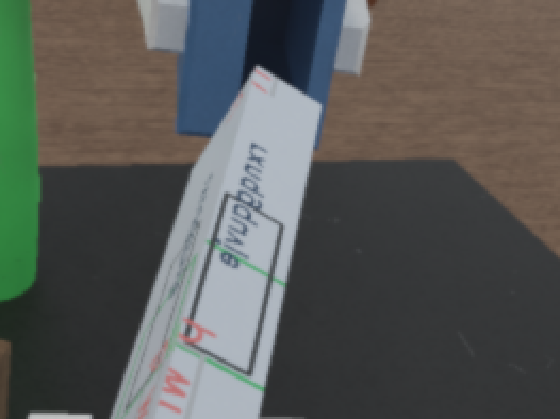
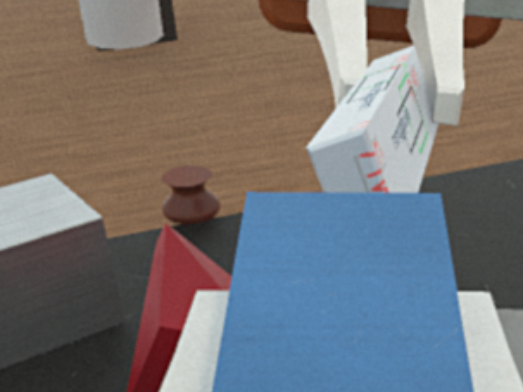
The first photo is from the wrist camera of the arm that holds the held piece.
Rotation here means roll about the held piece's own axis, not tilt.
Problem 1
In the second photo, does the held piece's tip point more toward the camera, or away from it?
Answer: Toward
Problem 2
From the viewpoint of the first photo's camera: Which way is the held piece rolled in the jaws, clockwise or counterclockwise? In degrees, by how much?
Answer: 26° clockwise
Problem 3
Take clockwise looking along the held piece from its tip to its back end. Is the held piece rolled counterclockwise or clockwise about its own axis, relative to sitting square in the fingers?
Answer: Counterclockwise
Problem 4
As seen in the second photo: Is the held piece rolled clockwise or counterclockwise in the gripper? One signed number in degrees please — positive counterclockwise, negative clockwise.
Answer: +26
